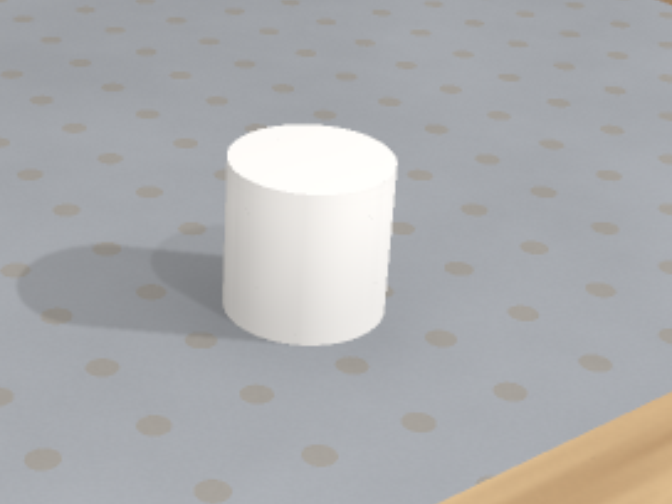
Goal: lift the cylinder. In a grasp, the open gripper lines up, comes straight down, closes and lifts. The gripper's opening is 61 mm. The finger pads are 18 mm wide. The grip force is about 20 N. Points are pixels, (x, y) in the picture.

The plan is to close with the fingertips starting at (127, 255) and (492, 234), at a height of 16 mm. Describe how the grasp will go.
It's held firmly, and lifts cleanly.
